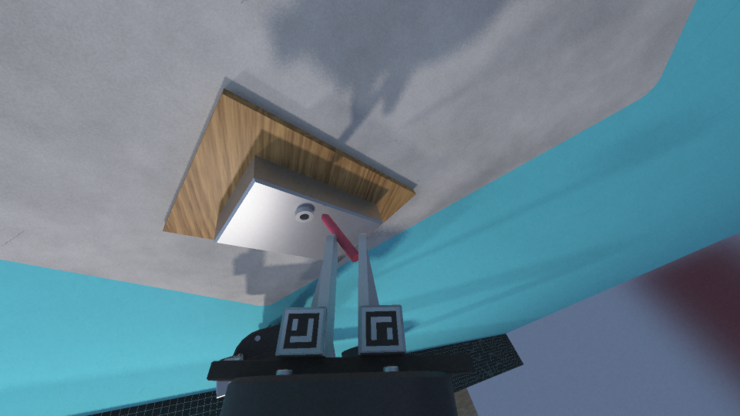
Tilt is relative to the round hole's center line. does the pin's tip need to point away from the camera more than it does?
no
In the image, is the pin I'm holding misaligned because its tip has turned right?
No
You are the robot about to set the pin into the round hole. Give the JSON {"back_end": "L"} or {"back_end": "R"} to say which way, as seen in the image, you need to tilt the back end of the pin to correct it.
{"back_end": "L"}
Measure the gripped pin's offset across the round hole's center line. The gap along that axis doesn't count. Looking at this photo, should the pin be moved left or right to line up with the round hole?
It should be moved left.
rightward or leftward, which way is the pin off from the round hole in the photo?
rightward
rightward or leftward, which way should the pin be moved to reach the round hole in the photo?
leftward
